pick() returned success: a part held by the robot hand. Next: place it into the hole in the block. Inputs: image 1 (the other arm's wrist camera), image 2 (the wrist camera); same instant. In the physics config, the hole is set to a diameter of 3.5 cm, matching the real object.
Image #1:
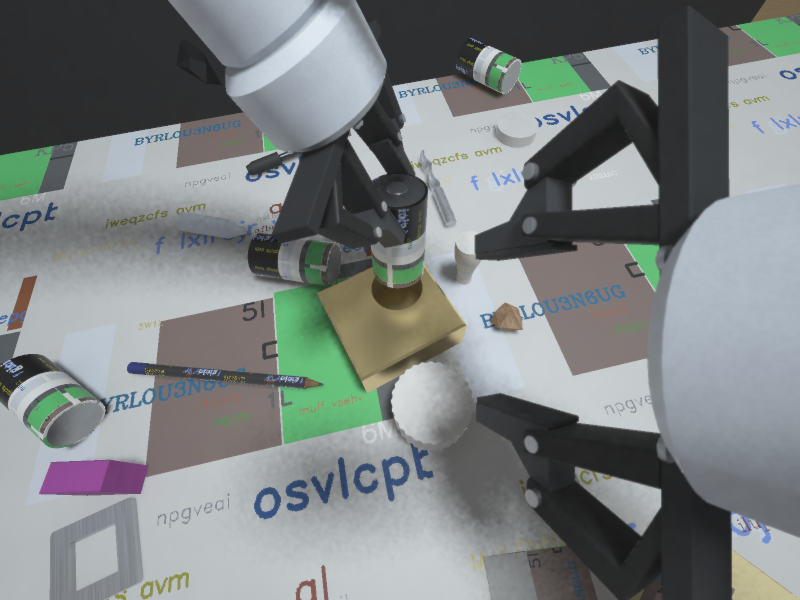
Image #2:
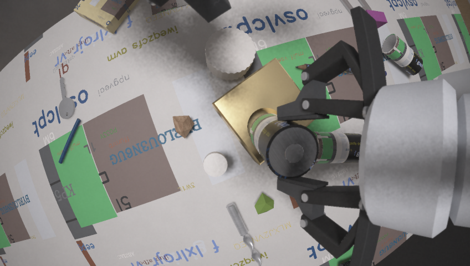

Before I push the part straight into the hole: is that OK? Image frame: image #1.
No. Swing the part's rear end 3 deg left and 10 deg closer to the camera, pivoting on its tip. Shift the part 2 mm left and 5 mm closer to the camera. Then push it straight in.

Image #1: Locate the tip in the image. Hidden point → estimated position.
[398, 269]

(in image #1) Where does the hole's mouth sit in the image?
[396, 287]

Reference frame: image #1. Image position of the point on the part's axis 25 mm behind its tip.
[397, 240]

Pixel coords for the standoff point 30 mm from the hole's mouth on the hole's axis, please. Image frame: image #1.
[394, 262]

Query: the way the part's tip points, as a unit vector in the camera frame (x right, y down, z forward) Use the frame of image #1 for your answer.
[0.01, 0.63, 0.78]

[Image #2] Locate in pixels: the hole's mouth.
[266, 126]

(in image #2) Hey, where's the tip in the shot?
[269, 132]

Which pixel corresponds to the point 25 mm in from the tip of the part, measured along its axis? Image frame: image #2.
[277, 139]

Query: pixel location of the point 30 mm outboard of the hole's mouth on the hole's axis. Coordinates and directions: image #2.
[275, 126]

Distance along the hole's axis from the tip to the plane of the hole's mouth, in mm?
14 mm

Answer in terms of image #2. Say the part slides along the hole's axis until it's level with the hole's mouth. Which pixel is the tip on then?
[265, 132]

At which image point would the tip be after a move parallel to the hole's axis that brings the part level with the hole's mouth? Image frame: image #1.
[399, 281]
